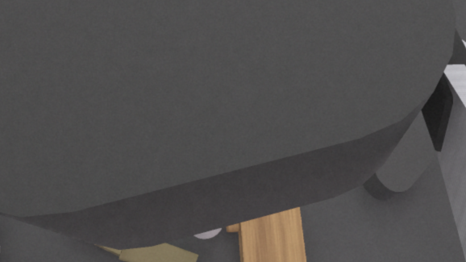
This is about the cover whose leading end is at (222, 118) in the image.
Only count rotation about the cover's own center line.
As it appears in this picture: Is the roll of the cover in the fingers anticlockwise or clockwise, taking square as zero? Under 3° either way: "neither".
anticlockwise
